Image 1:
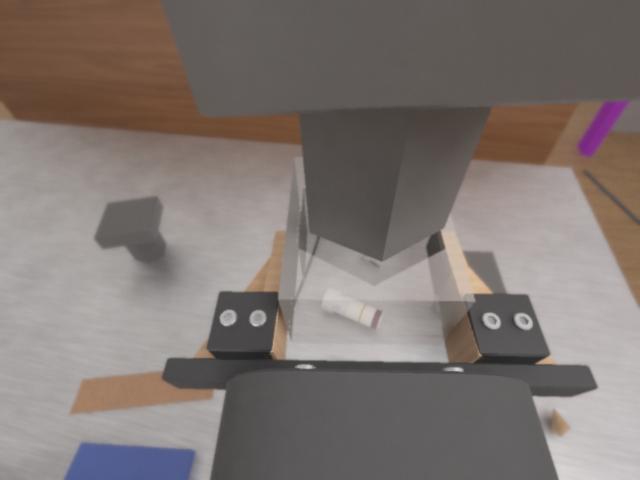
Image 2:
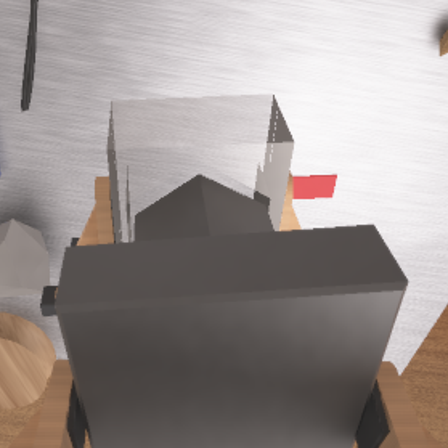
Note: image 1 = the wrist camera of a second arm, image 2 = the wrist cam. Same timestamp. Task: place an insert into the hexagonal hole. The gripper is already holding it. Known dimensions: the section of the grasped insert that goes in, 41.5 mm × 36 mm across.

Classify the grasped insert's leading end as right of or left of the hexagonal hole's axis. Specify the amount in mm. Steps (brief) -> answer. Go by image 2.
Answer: Tip at [199, 241], hexagonal hole at [196, 237]
Gap along the axis ≈ 3.7 mm
Pushed straight in, it lands at [198, 234]
Its miss has a component of 2.6 px right
Scale that way ≈ 3.41 px/mm
Offset = 2.6 / 3.41 = 0.8 mm
Final answer: Right, 0.8 mm

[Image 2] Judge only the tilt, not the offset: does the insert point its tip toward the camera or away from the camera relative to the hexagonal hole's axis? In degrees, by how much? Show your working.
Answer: Tip at [199, 241]
50 mm back along its center line: [216, 360]
If it were straight, that would be at [216, 368]
The difference has a component of 7.5 px toward the camera
At about 2.99 px/mm, that's 7.5 / 2.99 = 2.5 mm
Its tail end leans asin(2.5 / 50) = 3° that way, so its tip points away from the camera
Final answer: Away, 3°

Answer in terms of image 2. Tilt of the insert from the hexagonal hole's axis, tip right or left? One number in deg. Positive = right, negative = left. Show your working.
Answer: Tip at [199, 241]
50 mm back along its center line: [216, 360]
If it were straight, that would be at [216, 368]
The difference has a component of 1.3 px right
At about 4.49 px/mm, that's 1.3 / 4.49 = 0.3 mm
Its tail end leans asin(0.3 / 50) = 0° that way
Final answer: 0

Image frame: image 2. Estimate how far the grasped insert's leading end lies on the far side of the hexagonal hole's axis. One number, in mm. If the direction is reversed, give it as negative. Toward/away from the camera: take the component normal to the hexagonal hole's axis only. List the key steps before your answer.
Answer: Image 2: tip at [199, 241], hexagonal hole at [196, 237]
Image 1: tip at [371, 205], hexagonal hole at [368, 216]
Let g be the gap along the axis, d the offset away from image 2's camera, and s the offset to the right in image 2
s ≈ 0.8 mm
In image 2 it looks 1.4 mm out along the axis: 0.56 g + 0.83 d = 1.4
In image 1 it looks 3.2 mm out along the axis: 0.66 g - 0.72 d + 0.23 s = 3.2
Solving: g = 3.7 mm, d = -0.8 mm
Final answer: -0.8

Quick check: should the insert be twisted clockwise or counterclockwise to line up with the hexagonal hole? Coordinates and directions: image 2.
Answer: clockwise

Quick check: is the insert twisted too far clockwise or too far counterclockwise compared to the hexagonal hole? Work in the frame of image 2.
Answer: counterclockwise

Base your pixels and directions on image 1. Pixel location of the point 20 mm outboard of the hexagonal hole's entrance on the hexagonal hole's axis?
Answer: [375, 163]

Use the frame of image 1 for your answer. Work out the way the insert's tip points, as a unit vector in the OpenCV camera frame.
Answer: [0.03, 0.64, 0.77]

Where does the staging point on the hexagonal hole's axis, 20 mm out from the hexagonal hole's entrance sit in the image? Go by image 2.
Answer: [201, 279]

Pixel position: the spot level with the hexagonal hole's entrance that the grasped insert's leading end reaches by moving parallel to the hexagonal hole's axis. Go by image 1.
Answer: [370, 214]

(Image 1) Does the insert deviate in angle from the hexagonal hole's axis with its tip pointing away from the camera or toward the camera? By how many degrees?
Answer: Toward, 3°

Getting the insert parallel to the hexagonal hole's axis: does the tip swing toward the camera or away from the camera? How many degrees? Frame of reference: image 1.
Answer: Away, 3°
